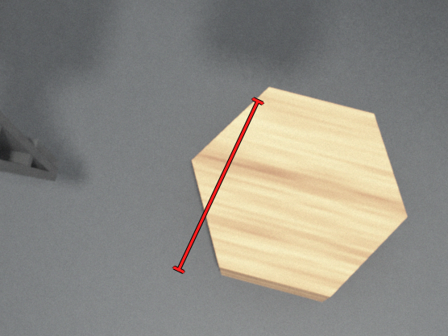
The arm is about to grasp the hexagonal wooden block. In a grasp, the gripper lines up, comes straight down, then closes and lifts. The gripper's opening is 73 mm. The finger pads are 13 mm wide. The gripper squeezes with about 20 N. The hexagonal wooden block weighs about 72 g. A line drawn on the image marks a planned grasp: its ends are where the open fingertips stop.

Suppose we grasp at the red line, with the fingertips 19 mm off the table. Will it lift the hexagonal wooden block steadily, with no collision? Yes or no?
No
